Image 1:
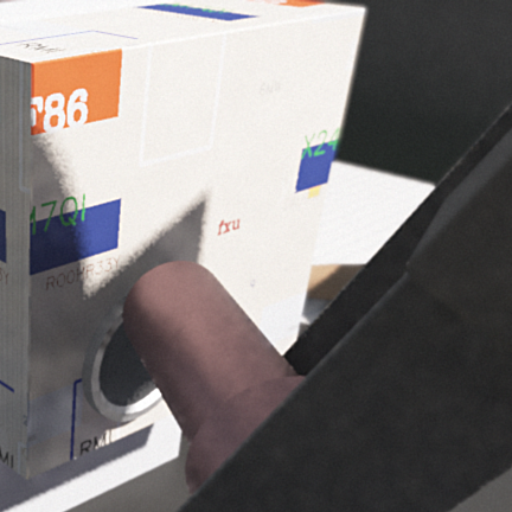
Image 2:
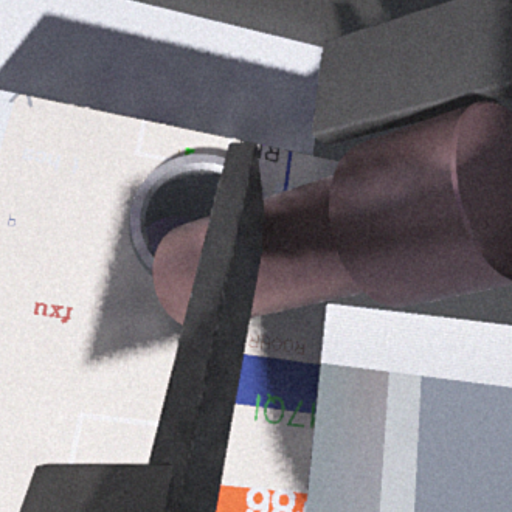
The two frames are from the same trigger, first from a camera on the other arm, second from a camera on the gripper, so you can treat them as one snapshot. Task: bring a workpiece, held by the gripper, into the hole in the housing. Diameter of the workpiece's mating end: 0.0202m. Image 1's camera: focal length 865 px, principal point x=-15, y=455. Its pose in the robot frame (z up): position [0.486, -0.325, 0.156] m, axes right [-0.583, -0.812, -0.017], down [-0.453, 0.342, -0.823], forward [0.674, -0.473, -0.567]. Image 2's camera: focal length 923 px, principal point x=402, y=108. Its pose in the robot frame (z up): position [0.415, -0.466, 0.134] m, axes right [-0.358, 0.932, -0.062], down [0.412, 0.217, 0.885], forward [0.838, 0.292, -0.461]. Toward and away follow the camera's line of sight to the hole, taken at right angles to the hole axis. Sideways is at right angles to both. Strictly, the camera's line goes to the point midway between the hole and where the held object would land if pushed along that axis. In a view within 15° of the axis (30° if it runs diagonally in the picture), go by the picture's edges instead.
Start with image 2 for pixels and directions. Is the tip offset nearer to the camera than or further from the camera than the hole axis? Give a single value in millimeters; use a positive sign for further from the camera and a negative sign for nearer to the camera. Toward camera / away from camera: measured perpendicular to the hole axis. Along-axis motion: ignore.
-12.4
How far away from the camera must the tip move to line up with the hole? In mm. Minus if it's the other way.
12.4
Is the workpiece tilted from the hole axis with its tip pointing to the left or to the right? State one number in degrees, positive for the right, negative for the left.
-26
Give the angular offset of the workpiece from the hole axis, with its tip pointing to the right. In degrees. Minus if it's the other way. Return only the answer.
-26
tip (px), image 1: x=172, y=309
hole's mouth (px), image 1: x=144, y=358
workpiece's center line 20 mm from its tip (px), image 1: x=206, y=358
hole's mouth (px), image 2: x=204, y=220
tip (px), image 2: x=197, y=275
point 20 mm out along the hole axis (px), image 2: x=223, y=187
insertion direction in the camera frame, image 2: [-0.36, 0.41, 0.84]
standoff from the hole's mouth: 5.8 mm
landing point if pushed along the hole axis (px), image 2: x=192, y=282
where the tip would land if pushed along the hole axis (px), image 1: x=151, y=299
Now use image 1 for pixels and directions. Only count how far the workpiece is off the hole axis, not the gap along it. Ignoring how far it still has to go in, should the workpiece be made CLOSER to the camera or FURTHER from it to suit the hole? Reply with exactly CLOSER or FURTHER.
FURTHER
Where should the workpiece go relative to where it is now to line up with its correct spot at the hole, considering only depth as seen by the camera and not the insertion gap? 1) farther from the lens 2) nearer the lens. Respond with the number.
1
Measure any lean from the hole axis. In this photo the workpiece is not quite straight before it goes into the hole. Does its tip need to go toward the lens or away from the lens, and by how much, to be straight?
Toward the lens, 23°
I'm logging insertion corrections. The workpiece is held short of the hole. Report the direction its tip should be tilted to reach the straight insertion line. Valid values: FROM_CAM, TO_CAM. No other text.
TO_CAM
